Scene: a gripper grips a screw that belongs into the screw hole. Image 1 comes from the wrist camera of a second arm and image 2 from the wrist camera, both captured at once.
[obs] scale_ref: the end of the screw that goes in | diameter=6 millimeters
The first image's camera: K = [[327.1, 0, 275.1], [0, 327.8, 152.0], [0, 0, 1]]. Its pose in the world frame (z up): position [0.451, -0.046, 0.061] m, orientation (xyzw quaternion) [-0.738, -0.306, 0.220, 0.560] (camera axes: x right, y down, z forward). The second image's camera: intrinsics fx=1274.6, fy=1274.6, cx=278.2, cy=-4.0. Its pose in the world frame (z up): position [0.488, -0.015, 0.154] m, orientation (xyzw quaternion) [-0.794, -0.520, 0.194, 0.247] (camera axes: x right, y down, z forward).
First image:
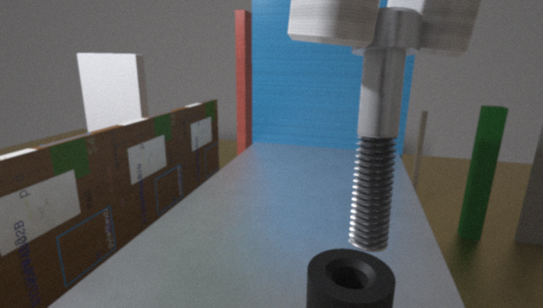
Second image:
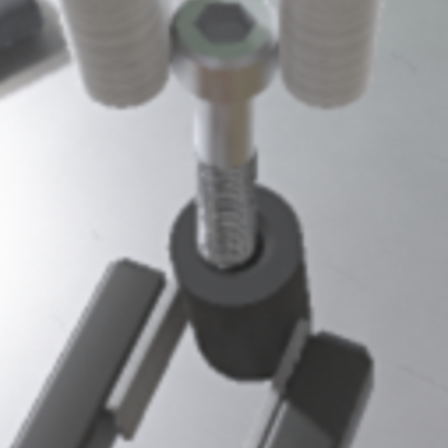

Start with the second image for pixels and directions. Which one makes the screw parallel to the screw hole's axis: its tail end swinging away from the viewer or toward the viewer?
Toward

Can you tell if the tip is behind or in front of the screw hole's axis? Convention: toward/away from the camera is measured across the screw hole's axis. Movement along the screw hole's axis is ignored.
In front

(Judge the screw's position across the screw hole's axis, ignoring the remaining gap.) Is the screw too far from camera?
No

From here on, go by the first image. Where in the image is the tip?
(367, 244)

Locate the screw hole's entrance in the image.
(350, 272)

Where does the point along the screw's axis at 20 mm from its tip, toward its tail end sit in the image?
(379, 115)

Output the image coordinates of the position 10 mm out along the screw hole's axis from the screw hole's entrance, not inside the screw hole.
(353, 220)

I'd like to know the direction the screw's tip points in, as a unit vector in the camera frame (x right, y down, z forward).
[-0.04, 0.99, 0.14]

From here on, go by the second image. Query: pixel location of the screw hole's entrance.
(235, 241)

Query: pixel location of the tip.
(226, 242)

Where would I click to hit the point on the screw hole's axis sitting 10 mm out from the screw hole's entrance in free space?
(226, 198)

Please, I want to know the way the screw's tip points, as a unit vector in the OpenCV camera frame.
[-0.03, 0.68, 0.73]

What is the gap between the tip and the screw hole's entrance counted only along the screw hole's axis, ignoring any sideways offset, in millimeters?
8 mm

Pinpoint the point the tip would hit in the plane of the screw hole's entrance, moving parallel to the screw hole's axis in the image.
(234, 274)

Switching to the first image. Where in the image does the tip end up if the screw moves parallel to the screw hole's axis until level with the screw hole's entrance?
(364, 286)

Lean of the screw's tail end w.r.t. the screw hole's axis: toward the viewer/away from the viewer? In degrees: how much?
Away, 8°

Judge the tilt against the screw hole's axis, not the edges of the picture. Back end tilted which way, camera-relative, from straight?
Away from the camera.

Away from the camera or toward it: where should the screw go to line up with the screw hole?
Away from it

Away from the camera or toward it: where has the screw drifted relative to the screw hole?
Toward it
